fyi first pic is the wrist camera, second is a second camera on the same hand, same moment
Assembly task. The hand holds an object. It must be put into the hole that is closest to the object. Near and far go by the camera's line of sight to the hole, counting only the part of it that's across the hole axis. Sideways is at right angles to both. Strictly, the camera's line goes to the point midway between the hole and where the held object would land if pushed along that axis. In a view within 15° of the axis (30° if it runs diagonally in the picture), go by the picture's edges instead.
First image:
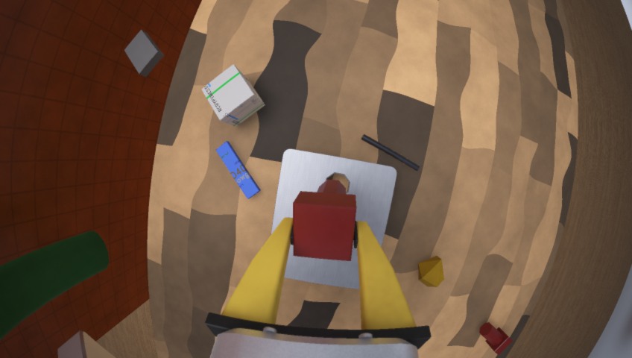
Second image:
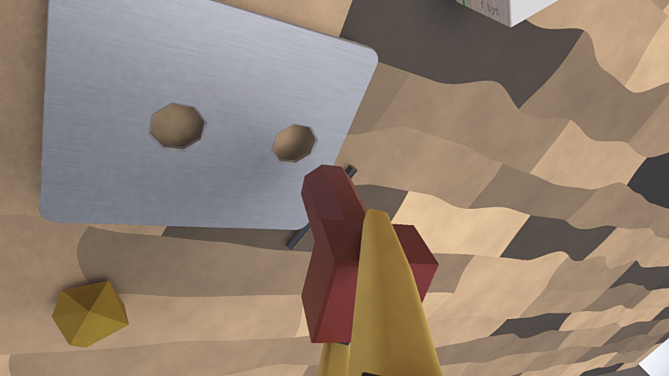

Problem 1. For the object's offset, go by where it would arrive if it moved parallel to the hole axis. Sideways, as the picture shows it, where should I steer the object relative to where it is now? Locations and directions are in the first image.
Further right
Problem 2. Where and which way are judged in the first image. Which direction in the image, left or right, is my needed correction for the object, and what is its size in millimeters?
Right, 6.7 mm
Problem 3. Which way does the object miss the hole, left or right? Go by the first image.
left
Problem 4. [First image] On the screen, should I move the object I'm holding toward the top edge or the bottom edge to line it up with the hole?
top
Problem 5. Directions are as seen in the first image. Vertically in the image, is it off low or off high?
Low
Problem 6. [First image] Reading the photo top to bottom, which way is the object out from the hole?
Toward the bottom
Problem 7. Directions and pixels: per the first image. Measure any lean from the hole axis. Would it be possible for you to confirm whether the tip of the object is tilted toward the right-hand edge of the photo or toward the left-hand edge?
It is tilted toward the right-hand edge.
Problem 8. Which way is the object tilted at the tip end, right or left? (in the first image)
Right
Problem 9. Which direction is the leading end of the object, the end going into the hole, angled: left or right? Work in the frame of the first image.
right
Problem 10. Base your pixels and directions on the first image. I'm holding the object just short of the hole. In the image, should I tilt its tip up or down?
Down
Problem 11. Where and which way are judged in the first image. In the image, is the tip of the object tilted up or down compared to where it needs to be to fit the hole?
up
